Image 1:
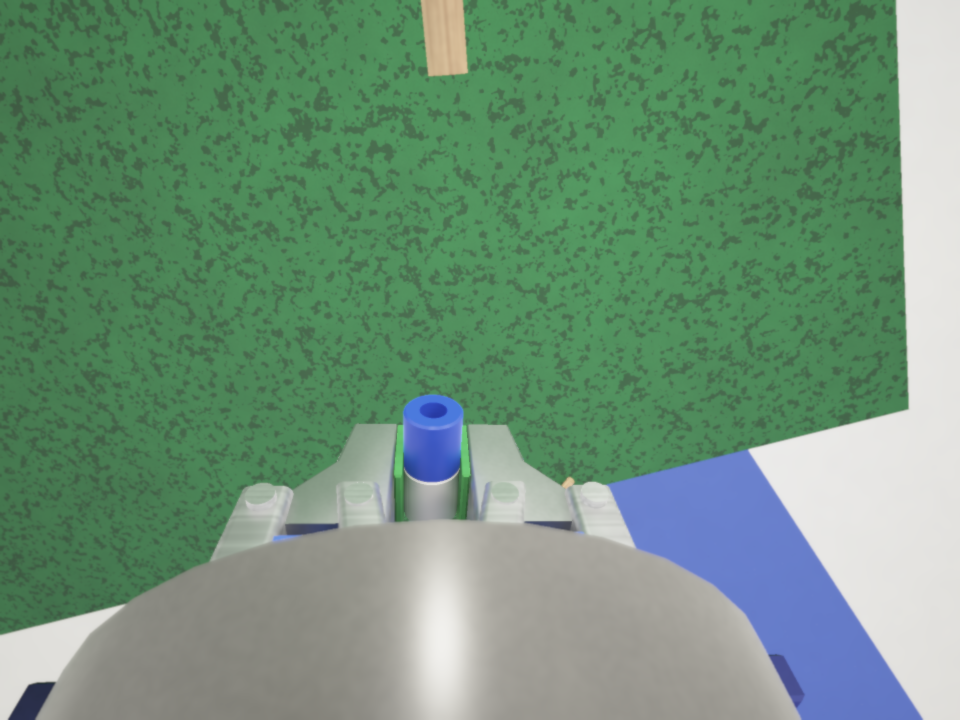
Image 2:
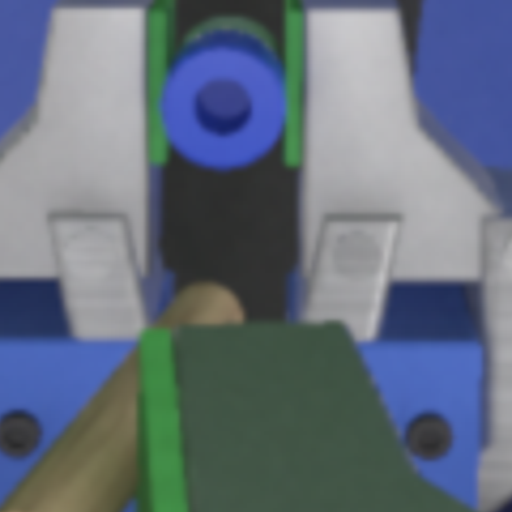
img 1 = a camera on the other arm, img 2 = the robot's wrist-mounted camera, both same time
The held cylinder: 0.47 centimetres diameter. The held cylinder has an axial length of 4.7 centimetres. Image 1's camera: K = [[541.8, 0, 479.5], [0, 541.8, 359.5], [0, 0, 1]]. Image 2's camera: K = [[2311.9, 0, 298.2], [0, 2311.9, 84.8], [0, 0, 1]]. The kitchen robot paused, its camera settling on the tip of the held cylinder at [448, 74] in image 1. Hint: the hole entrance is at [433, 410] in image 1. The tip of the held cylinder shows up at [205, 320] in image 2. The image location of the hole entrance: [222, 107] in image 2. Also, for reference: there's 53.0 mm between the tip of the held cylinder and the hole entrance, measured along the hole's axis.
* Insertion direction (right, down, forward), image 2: [-0.01, -0.13, 0.99]
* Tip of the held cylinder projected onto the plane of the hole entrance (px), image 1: [435, 429]
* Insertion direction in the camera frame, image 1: [-0.07, 0.87, 0.49]
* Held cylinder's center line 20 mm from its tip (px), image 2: [143, 403]
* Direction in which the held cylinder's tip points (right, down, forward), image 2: [0.13, -0.12, 0.98]
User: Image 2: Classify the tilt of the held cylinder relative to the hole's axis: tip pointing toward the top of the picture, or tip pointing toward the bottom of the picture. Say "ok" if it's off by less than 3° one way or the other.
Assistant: ok
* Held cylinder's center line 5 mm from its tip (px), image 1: [444, 25]
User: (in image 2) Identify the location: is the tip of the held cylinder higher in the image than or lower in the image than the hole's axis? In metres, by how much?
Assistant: 0.0057 m lower
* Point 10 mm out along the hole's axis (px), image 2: [219, 124]
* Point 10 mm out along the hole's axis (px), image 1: [435, 361]
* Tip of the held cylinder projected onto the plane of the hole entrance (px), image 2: [226, 174]
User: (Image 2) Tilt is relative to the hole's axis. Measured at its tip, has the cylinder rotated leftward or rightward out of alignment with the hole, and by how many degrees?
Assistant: Rightward, 8°
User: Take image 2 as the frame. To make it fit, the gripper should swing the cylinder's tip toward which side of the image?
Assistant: Left
